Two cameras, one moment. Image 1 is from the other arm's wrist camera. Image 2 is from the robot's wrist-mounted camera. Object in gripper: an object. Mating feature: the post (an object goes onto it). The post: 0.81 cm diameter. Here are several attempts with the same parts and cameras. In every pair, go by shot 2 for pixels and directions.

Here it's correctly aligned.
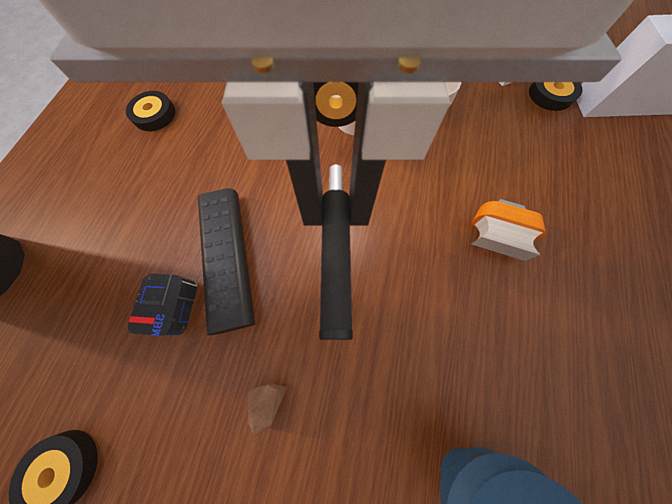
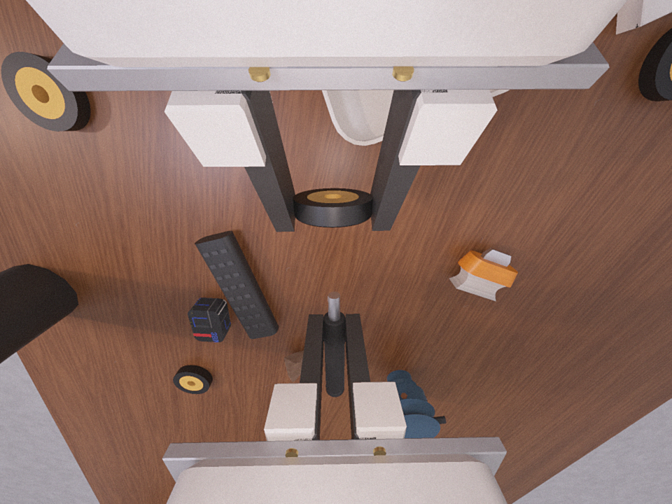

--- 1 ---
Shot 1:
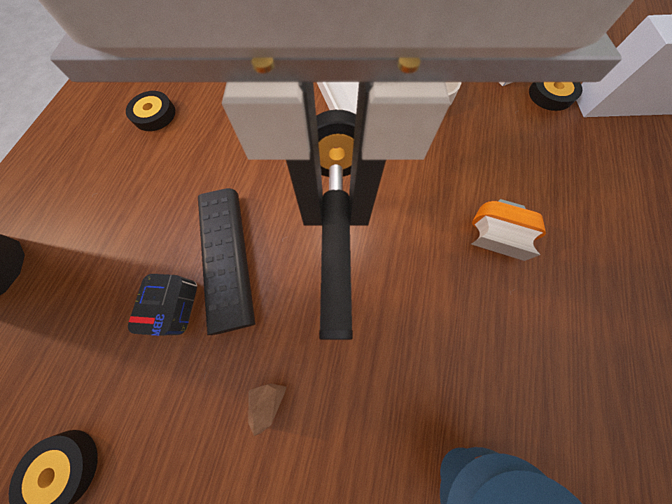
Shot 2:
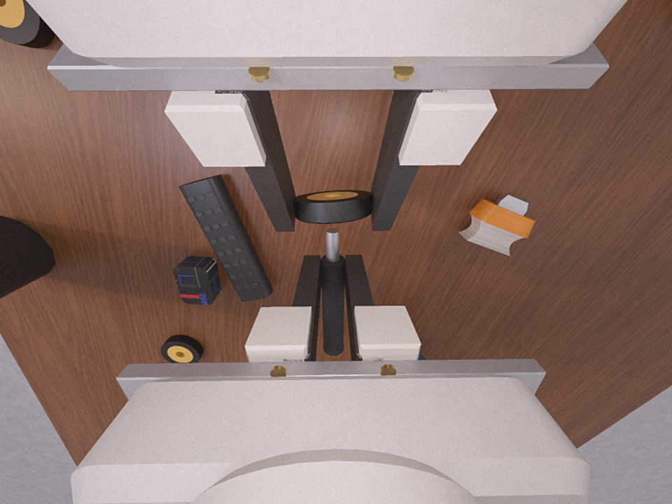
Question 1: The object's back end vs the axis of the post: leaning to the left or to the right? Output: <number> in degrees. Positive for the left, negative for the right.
4
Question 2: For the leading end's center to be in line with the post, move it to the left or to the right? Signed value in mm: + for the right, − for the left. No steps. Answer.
-0.6
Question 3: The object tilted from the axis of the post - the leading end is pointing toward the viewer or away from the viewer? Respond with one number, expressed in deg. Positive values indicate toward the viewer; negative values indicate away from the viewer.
5
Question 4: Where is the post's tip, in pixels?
(332, 230)
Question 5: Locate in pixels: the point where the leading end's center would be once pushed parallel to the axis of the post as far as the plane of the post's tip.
(333, 231)

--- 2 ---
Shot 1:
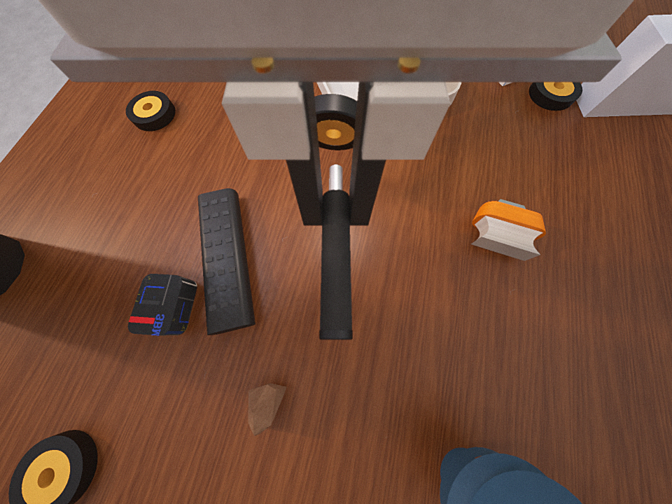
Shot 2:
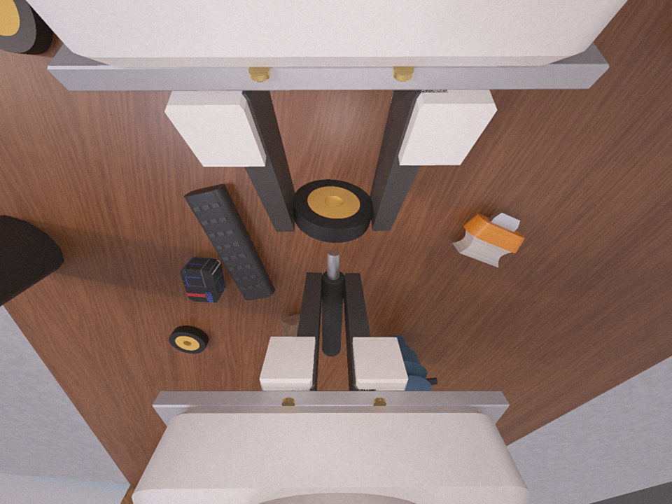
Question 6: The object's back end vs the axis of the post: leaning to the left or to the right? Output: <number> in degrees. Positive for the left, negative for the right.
-4
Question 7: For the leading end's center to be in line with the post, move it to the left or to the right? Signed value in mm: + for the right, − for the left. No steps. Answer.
1.5
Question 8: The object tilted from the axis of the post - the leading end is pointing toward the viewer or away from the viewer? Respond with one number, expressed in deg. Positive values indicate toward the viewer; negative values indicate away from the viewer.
-15
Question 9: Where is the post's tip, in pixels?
(333, 252)
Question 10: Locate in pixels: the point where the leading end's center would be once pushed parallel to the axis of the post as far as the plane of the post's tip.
(331, 254)

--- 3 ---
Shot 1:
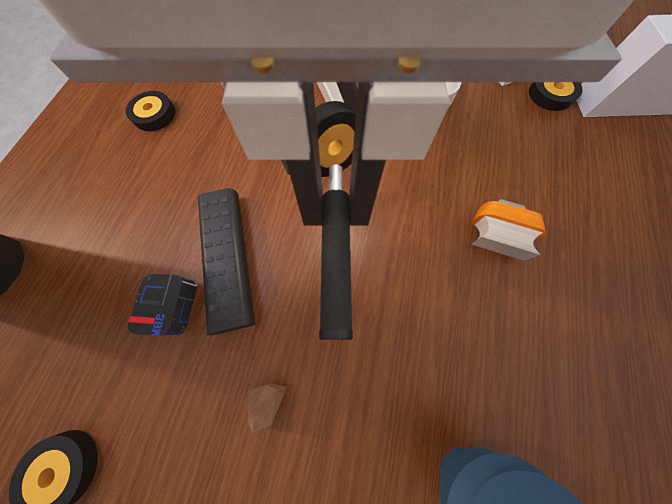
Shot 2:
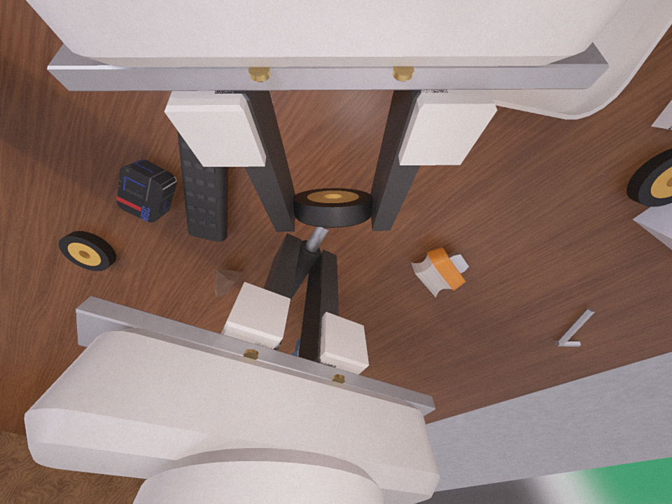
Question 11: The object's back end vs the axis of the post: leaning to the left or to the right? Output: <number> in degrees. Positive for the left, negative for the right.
31
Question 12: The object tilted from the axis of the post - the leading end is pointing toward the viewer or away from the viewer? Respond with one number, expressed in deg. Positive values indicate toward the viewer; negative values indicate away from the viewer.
3
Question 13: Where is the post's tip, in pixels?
(324, 225)
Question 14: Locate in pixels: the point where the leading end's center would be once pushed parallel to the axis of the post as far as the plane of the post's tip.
(323, 229)

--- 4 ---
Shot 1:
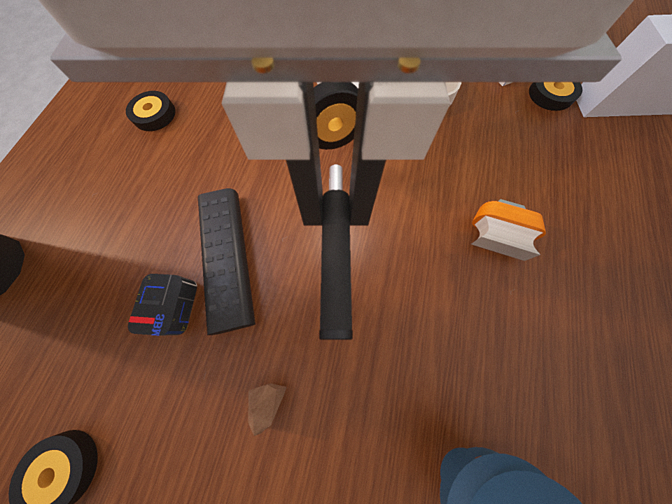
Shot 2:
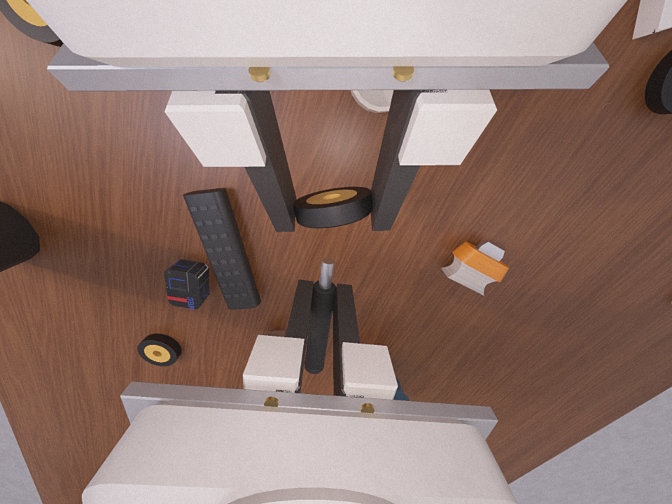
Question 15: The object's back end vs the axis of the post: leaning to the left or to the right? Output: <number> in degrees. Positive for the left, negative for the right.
17
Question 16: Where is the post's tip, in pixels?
(328, 261)
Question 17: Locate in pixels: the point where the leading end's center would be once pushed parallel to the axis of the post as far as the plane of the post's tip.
(327, 263)
